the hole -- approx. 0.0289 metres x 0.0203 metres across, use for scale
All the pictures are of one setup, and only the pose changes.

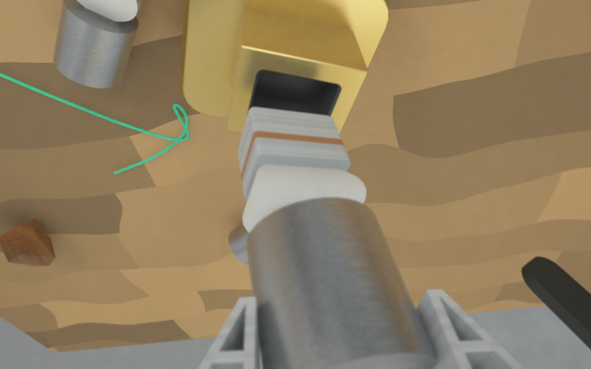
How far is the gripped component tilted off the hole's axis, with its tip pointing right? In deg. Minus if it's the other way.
-8

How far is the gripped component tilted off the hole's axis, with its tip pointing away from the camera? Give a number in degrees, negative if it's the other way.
-2

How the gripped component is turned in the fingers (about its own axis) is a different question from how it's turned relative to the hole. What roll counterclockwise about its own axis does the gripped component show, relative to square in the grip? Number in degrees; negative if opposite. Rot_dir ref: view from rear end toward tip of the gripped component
-16

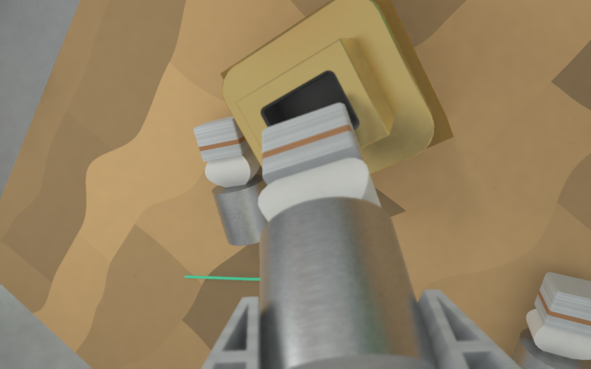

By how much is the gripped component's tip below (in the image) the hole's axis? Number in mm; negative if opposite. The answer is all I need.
4.6

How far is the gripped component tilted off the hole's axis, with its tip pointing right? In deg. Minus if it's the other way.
-19

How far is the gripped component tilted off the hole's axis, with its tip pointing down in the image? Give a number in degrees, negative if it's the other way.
-26

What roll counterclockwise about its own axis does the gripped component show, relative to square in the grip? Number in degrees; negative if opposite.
22

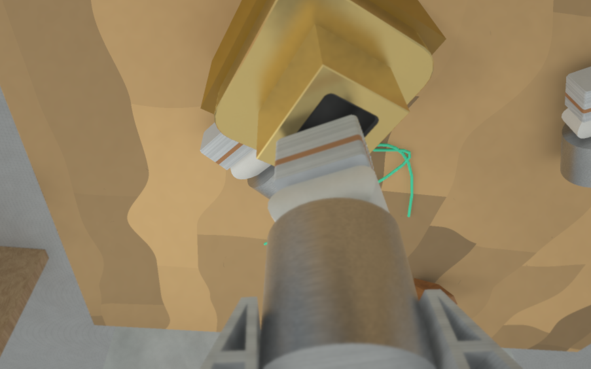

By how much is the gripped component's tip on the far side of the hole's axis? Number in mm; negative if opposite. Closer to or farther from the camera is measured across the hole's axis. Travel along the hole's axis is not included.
0.1

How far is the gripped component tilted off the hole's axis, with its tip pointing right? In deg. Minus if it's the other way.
2

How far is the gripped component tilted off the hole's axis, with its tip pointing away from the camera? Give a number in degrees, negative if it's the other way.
3

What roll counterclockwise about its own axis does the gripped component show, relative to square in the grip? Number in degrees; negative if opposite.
23

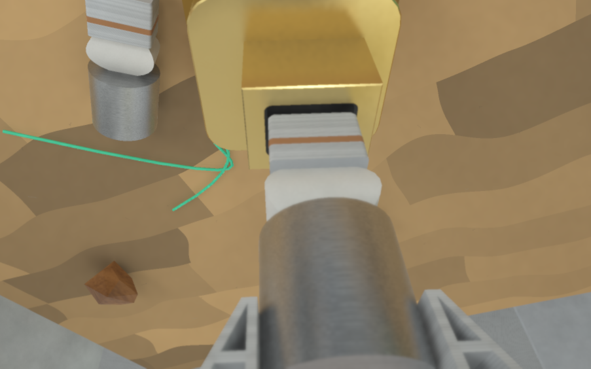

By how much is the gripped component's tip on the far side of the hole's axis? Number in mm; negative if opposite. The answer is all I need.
0.0

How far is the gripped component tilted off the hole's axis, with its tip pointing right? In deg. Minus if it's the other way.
0

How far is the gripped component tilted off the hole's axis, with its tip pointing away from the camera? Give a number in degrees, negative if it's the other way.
0

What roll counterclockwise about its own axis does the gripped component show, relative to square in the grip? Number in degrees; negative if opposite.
0

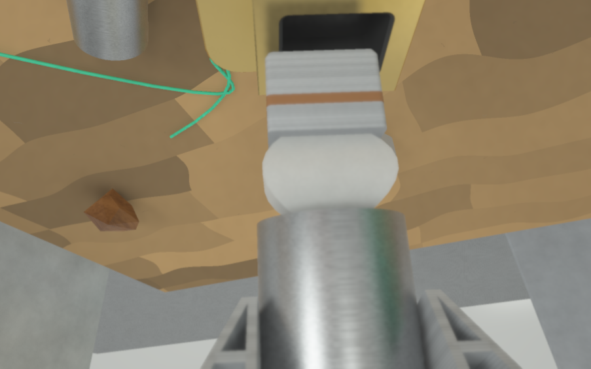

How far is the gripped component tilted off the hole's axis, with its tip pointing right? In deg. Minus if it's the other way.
3

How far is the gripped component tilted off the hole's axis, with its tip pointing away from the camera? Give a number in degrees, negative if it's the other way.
-16

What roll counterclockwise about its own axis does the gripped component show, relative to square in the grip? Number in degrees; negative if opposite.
0

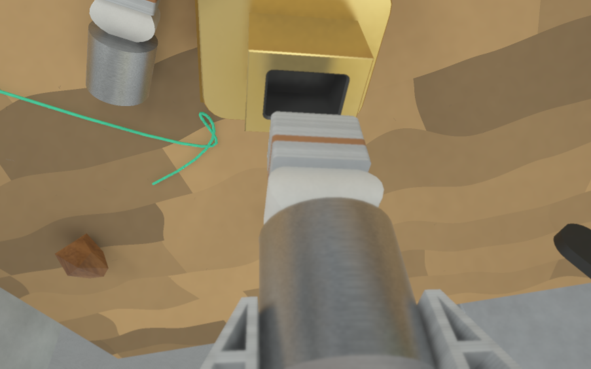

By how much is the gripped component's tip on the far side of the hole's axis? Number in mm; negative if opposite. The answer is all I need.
0.0

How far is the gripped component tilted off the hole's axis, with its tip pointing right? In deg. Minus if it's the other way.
0

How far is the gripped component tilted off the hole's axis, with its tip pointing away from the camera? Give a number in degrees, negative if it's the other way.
0

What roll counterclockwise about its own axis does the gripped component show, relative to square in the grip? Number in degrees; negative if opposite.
-6

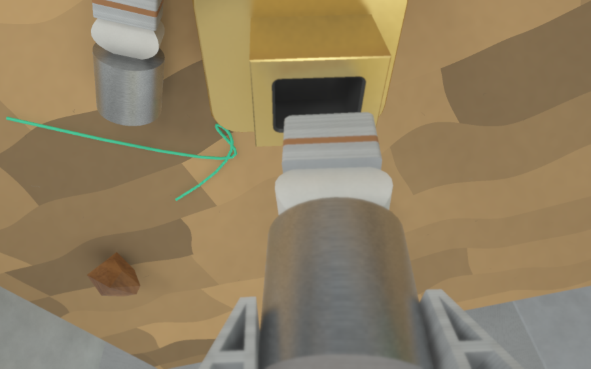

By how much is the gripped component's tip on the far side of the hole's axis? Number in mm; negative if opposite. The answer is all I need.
6.9

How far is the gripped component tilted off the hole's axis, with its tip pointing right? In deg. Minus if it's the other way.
5

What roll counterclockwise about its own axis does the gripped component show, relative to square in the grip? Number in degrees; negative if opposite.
5
